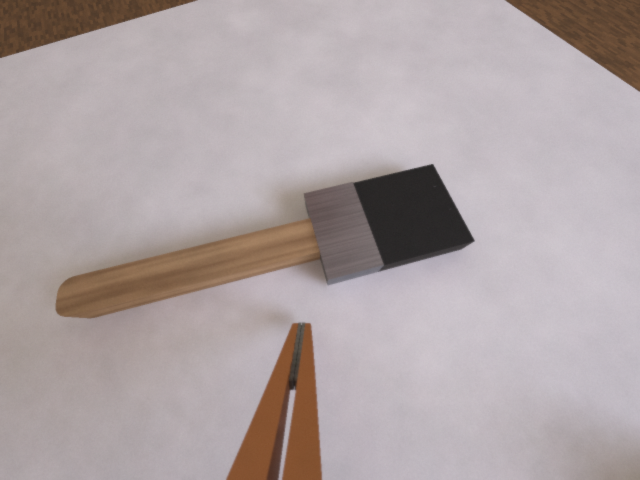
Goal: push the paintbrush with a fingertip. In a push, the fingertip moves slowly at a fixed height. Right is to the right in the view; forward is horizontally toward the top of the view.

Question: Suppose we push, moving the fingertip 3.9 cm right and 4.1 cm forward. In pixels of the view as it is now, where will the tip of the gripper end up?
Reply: (381, 238)

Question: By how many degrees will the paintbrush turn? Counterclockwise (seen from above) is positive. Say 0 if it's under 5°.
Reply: 8
